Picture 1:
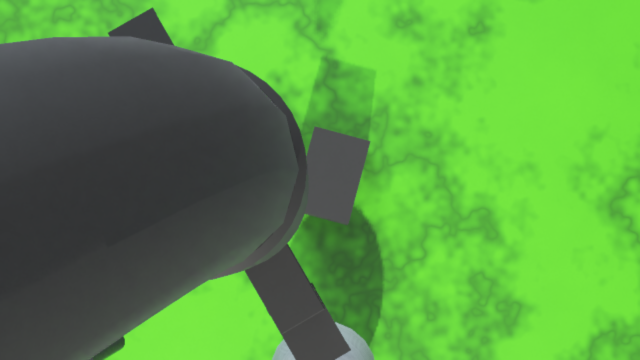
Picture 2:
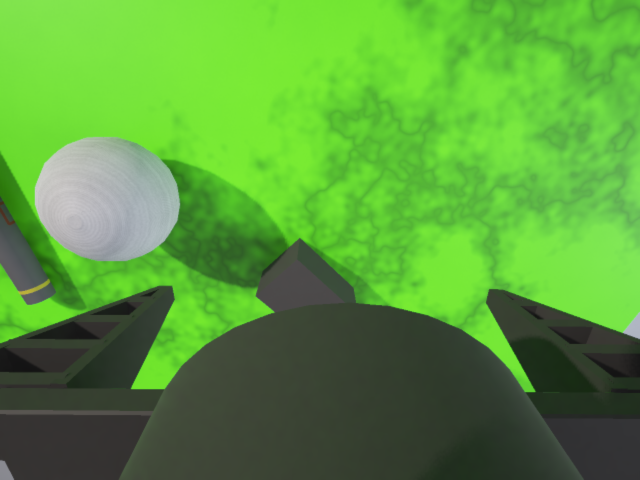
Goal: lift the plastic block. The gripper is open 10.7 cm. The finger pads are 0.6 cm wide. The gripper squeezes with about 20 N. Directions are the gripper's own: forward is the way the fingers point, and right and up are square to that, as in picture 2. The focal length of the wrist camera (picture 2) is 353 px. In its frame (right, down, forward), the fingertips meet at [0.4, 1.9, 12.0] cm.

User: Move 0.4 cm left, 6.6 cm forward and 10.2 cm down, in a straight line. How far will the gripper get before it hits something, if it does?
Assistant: All the way

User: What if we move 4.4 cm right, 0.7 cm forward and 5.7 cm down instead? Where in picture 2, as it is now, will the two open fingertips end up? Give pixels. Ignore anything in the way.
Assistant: [304, 398] and [555, 400]

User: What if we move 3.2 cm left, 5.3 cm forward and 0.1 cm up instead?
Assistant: [147, 229] and [372, 232]

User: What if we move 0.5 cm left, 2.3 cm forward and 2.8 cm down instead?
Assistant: [191, 319] and [438, 321]

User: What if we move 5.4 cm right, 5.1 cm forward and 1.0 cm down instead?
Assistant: [327, 255] and [547, 257]
